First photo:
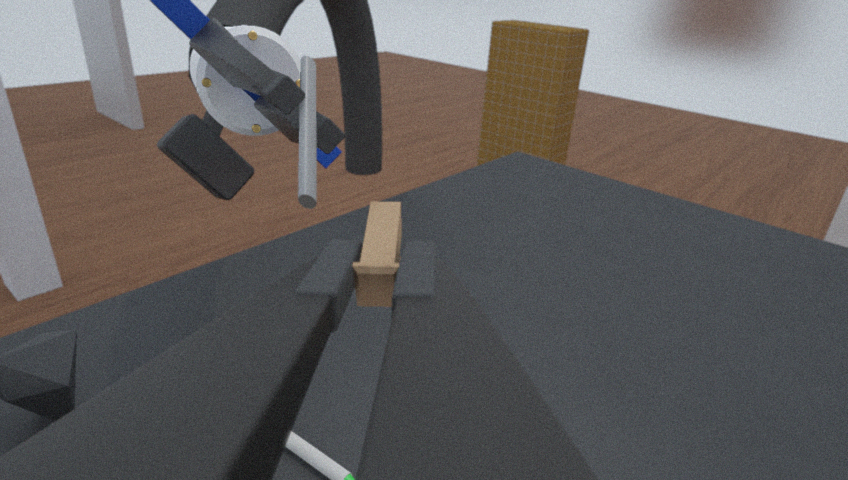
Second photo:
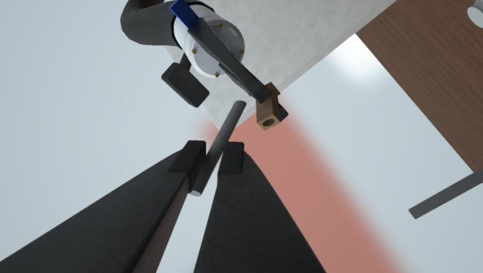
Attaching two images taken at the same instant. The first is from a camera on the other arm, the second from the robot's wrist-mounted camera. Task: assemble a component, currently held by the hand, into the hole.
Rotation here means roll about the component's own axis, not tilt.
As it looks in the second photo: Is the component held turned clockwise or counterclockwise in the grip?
Counterclockwise
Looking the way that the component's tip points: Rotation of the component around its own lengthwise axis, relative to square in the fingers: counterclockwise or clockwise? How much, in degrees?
Counterclockwise, 27.3°
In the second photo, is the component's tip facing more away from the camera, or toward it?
Away
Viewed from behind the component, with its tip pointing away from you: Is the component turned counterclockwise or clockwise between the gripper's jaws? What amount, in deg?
Counterclockwise, 27.3°
